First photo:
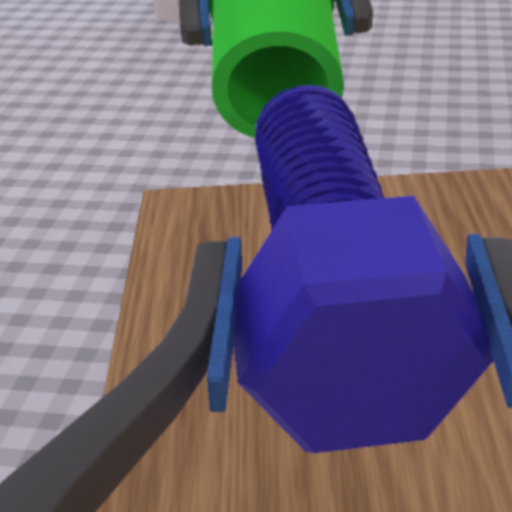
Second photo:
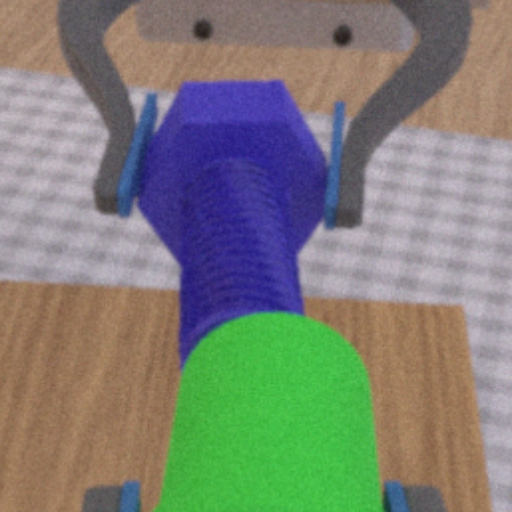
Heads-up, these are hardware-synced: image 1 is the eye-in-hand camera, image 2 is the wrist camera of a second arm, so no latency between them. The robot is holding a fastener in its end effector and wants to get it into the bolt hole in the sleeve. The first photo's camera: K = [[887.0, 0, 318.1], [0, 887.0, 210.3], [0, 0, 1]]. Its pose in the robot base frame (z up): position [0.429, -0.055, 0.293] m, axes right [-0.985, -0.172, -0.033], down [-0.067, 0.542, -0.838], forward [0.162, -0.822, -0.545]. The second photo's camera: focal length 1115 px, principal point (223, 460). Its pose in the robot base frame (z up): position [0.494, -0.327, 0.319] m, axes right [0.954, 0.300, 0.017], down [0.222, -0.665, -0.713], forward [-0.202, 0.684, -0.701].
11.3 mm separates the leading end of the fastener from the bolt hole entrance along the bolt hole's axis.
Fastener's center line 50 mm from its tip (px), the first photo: (351, 295)
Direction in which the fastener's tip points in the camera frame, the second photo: [0.02, 0.67, -0.74]
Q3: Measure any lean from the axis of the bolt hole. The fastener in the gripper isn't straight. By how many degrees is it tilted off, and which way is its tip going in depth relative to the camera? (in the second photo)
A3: 7.3°, tip away from the camera
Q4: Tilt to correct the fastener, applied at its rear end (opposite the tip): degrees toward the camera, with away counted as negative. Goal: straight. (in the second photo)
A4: -7.3°
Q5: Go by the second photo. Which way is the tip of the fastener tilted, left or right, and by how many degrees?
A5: Right, 4.5 degrees
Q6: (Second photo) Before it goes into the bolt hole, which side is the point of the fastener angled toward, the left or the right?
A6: It's angled toward the right.
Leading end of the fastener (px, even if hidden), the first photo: (304, 129)
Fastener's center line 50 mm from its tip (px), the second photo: (235, 198)
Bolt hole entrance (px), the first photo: (278, 89)
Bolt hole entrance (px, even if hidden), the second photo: (274, 397)
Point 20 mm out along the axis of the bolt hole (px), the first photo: (282, 151)
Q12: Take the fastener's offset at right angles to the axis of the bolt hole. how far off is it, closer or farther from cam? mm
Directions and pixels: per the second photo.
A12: farther, 1.8 mm
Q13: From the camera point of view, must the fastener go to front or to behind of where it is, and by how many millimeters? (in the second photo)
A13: To front, 1.8 mm
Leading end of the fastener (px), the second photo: (244, 366)
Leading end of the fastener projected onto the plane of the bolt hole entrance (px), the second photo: (241, 406)
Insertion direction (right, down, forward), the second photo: [-0.06, 0.57, -0.82]
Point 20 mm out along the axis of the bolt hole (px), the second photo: (276, 329)
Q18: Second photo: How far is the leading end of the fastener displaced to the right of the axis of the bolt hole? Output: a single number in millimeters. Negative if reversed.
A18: -4.6
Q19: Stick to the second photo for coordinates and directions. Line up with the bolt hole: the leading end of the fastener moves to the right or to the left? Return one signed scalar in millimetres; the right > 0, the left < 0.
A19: 4.6
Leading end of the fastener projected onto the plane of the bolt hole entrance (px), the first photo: (301, 95)
